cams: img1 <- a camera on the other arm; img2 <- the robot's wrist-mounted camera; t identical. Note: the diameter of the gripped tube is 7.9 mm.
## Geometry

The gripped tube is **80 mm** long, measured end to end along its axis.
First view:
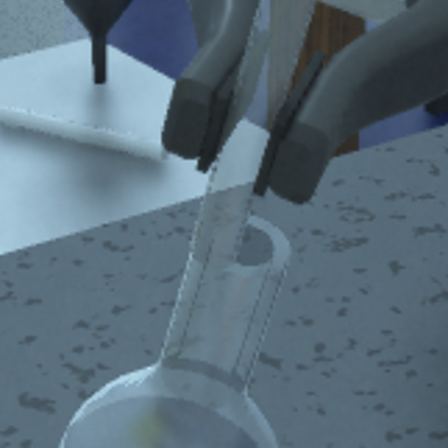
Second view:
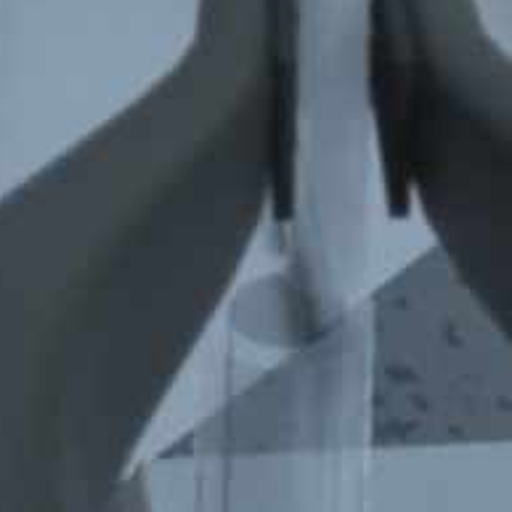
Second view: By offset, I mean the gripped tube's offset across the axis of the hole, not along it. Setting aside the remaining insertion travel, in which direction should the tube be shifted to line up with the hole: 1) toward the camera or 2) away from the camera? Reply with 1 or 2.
1
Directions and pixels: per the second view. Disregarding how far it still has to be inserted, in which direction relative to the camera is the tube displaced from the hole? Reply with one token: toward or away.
away
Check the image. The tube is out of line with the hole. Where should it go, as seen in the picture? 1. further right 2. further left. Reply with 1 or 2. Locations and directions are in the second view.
2
